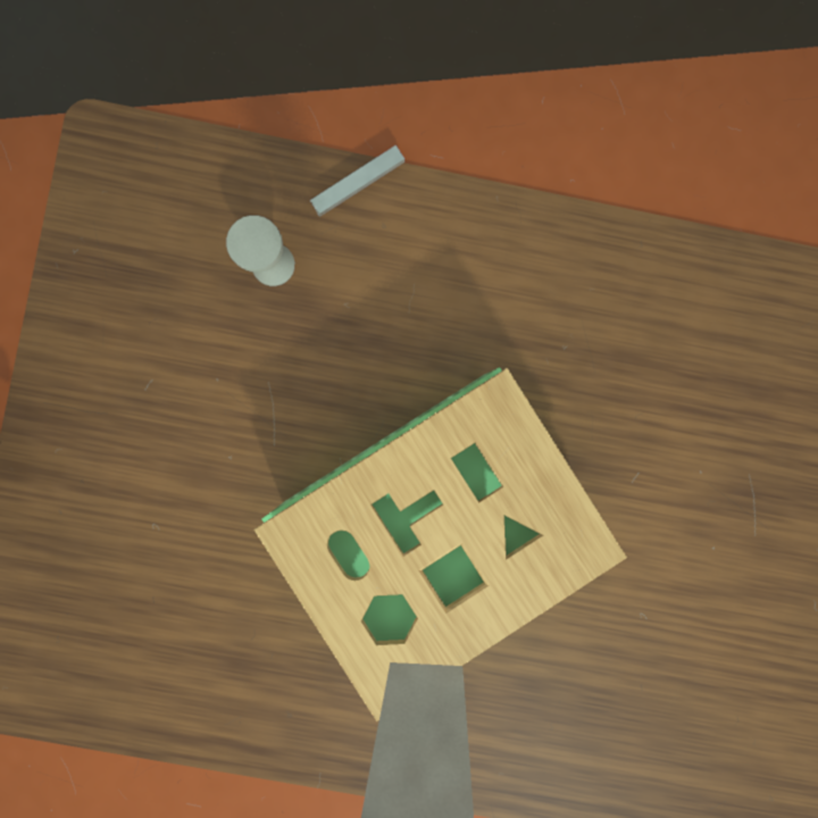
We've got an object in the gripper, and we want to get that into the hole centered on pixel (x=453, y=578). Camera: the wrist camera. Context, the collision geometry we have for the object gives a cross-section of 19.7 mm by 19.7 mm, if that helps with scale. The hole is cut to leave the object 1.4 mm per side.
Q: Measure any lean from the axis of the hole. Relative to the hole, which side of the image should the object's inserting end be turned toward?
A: Left

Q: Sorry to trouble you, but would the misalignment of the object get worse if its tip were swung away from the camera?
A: No

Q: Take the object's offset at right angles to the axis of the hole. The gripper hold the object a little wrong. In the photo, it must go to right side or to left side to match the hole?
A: Right side

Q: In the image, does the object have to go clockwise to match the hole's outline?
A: No.

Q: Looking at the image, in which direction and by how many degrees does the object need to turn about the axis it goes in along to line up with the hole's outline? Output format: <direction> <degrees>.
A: counterclockwise 32

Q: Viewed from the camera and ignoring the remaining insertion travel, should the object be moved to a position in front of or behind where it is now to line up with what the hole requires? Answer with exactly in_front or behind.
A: behind
